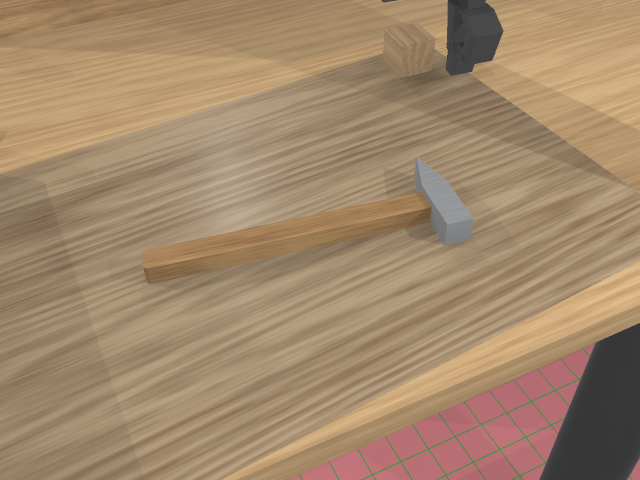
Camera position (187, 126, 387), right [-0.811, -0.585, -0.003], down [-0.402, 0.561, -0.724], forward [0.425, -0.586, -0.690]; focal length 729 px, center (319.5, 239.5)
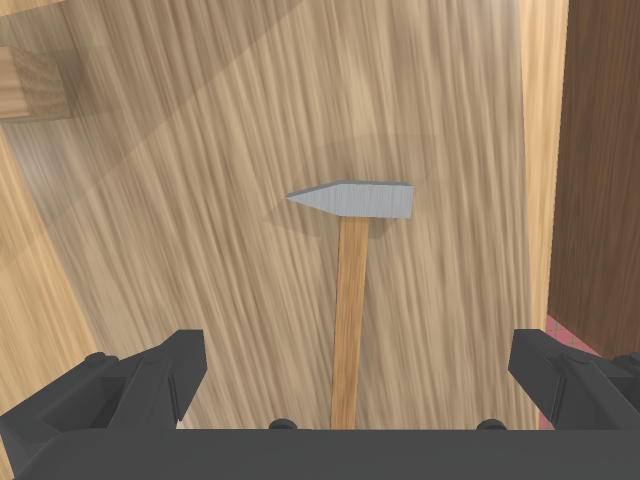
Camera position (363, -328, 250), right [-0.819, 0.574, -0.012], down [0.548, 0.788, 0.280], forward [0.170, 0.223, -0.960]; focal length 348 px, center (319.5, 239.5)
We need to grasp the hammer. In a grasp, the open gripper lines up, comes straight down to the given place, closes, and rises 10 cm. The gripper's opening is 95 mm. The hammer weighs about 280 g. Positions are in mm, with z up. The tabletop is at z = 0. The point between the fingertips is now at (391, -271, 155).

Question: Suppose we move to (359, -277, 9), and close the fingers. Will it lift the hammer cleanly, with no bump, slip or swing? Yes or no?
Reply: No

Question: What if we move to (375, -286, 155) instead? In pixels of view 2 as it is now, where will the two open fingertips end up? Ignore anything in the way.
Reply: (213, 285) and (537, 284)

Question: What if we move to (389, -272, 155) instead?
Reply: (206, 344) and (513, 344)

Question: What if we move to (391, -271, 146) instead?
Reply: (214, 333) and (496, 333)

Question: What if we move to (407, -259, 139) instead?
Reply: (207, 366) and (462, 366)

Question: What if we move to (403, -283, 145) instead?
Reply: (163, 324) and (444, 324)

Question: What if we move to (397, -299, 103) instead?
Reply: (191, 241) and (406, 240)

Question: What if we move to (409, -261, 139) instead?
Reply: (197, 367) and (454, 367)
